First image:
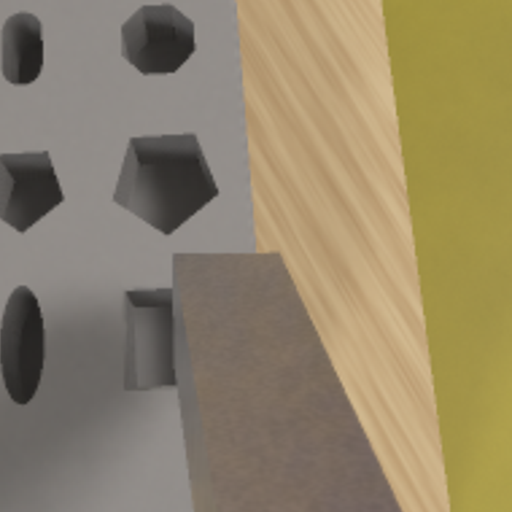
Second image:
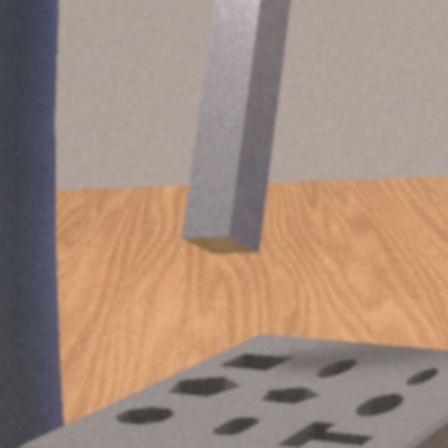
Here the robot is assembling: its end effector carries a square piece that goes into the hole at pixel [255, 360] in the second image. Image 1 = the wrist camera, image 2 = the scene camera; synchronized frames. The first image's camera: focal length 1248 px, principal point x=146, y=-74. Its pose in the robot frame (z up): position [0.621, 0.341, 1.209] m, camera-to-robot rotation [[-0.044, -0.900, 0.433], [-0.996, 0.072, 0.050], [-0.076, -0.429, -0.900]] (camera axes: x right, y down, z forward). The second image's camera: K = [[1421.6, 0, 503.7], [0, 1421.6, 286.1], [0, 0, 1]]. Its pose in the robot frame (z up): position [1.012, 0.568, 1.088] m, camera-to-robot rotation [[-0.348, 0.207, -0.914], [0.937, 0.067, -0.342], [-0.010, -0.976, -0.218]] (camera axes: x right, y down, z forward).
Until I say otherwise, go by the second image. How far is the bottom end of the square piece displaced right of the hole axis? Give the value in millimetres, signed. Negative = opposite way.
-8.5
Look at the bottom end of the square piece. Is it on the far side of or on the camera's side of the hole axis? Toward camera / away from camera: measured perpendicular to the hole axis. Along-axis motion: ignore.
far side
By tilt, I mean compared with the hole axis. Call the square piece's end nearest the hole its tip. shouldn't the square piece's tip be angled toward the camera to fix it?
no
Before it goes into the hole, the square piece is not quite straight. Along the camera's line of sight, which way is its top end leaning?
Away from the camera
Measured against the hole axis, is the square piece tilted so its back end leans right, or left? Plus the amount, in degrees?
right, 10 degrees
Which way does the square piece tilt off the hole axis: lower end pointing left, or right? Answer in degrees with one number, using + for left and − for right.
10
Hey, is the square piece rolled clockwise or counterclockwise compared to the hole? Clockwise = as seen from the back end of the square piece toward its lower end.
clockwise
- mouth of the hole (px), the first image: x=172, y=335
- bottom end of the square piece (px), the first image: x=226, y=306
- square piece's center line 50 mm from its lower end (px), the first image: x=266, y=448
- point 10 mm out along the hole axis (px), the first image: x=169, y=327
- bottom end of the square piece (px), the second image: x=220, y=245
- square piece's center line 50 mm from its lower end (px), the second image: x=241, y=89
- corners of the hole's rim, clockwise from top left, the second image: x=215, y=365, x=245, y=351, x=293, y=355, x=265, y=370
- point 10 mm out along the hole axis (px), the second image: x=253, y=328
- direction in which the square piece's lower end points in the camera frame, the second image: [-0.08, 0.97, -0.25]
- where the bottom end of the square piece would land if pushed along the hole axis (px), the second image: x=226, y=357
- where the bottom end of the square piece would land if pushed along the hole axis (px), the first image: x=230, y=336
